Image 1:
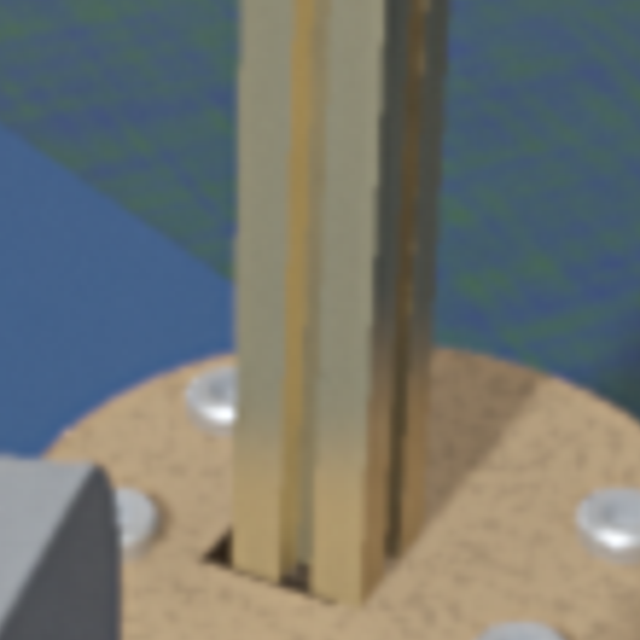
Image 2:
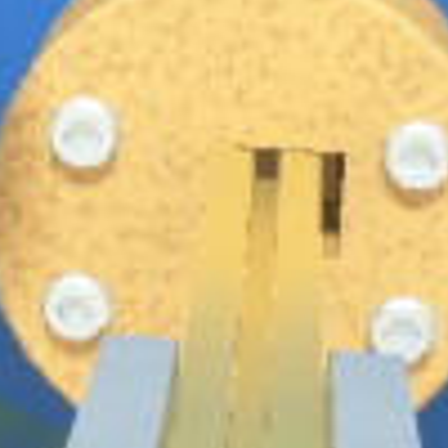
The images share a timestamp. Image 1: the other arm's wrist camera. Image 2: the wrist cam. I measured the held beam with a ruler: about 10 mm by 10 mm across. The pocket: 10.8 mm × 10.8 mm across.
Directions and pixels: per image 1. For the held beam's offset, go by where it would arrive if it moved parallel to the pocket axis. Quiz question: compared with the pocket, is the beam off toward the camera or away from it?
Toward it
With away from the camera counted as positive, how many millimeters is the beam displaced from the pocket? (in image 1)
-1.1 mm
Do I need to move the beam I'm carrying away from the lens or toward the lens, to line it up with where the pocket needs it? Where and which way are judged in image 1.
I need to move it away from the lens.
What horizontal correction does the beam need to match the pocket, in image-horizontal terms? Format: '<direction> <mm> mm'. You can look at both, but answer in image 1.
left 1.8 mm
